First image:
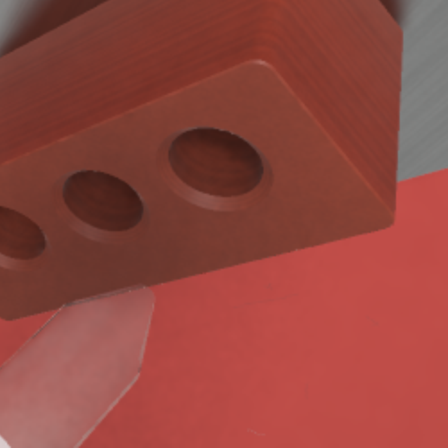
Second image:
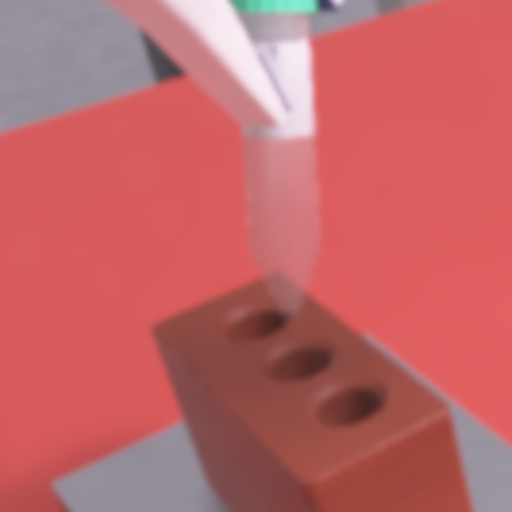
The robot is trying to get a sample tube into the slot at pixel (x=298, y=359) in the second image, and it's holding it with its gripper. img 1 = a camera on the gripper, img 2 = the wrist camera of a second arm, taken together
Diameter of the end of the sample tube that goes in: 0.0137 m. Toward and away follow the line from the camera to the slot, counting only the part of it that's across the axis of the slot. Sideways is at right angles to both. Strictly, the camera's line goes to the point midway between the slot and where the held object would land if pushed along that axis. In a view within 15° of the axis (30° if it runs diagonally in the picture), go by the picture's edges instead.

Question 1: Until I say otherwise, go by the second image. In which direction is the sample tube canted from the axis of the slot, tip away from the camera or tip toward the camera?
toward

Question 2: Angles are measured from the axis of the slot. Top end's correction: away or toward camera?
toward

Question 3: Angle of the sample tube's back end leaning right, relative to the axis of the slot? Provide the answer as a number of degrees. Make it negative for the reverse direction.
12

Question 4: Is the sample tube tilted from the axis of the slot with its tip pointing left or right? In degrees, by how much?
12 deg left

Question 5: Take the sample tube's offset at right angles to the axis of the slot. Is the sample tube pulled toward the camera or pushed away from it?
pulled

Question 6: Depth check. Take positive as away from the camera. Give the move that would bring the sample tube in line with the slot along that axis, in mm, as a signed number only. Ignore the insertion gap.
+13.6
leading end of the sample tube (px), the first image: (145, 293)
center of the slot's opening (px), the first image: (99, 207)
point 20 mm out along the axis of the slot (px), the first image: (66, 296)
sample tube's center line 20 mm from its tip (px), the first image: (65, 377)
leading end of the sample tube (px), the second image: (290, 311)
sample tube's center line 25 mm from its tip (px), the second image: (282, 190)
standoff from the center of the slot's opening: 0.0201 m
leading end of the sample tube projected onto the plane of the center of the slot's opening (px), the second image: (313, 389)
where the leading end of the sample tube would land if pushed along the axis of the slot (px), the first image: (172, 200)
